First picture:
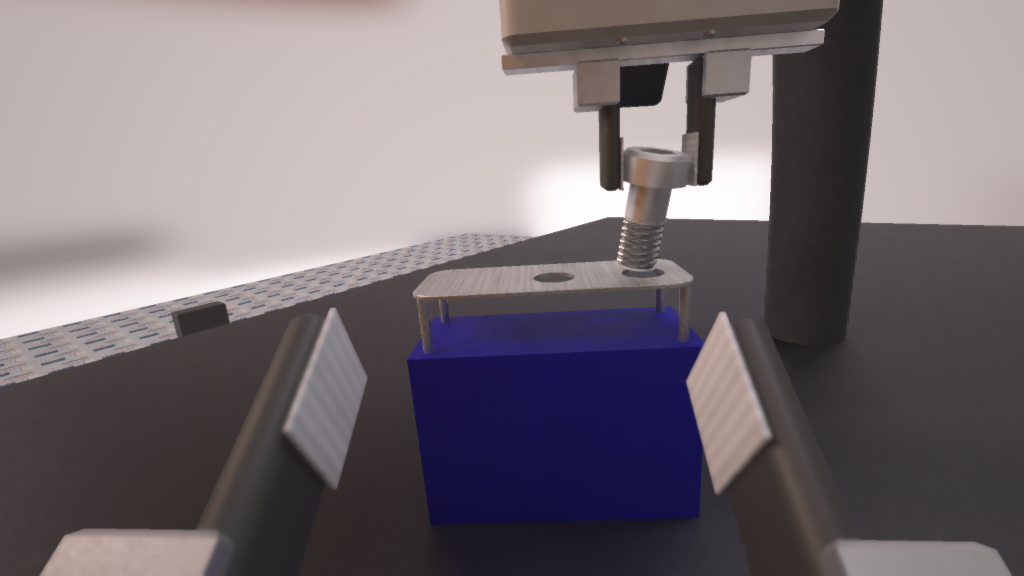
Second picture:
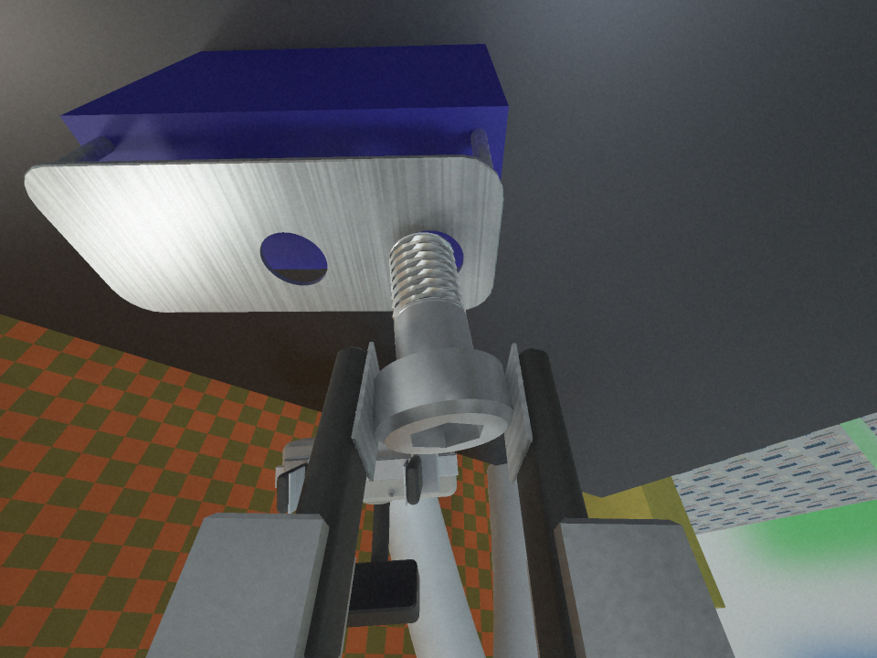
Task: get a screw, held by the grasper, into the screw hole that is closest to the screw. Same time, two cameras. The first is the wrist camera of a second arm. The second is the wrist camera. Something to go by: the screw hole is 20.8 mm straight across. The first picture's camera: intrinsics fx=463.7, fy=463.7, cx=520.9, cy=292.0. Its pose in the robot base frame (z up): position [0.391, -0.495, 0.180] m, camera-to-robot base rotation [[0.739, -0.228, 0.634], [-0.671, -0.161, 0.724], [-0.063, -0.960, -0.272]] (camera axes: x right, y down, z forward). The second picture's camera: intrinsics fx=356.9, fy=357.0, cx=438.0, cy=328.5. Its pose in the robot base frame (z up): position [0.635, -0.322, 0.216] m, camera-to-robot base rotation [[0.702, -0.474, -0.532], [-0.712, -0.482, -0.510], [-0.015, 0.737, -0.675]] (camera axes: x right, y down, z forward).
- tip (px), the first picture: (635, 265)
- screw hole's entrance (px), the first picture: (642, 272)
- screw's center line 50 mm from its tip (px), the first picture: (655, 163)
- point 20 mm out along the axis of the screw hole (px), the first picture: (643, 232)
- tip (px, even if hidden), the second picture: (420, 255)
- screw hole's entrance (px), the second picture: (430, 259)
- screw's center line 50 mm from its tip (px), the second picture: (443, 413)
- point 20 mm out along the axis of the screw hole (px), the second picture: (428, 302)
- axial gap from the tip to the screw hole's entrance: 3.0 mm
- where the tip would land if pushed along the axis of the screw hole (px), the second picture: (421, 250)
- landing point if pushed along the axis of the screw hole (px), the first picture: (635, 271)
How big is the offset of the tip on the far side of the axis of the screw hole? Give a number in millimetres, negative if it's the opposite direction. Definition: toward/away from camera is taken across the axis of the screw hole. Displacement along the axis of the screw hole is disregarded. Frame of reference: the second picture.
-3.2
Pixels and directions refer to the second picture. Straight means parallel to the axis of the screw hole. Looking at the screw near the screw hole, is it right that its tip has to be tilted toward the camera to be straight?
No
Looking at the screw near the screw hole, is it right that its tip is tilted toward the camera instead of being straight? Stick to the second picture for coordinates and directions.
Yes
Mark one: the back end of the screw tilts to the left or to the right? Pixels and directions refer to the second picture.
right
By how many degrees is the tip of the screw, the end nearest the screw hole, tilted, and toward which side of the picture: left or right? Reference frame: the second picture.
9° to the left
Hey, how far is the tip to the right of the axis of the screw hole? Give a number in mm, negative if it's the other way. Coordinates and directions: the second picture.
-3.2
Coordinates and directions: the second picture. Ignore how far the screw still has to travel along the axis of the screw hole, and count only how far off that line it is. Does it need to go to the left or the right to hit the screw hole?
right
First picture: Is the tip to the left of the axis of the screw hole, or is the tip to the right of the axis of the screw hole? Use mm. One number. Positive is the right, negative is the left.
-3.5
